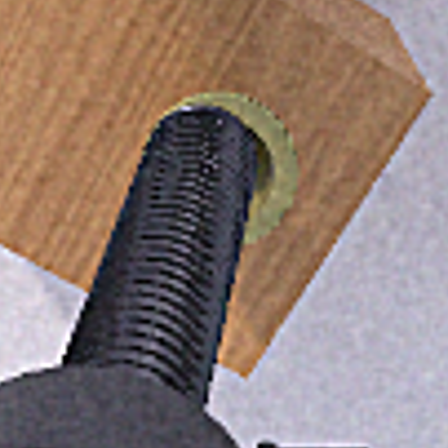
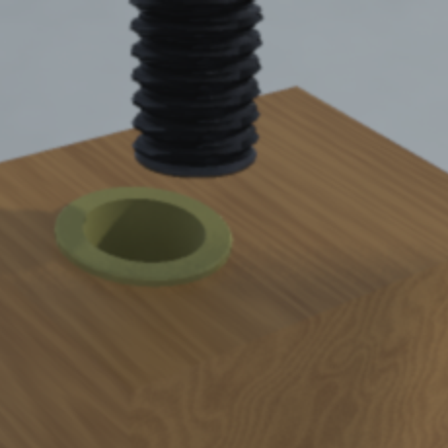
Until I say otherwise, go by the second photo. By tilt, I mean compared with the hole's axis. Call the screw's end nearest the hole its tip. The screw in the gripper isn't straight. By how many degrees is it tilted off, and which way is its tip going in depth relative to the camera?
8.3°, tip toward the camera
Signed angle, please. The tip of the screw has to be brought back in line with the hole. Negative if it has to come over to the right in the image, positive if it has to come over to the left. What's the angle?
4.9°
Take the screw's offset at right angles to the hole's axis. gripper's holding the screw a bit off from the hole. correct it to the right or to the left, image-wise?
to the left
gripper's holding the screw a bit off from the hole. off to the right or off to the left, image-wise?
to the right
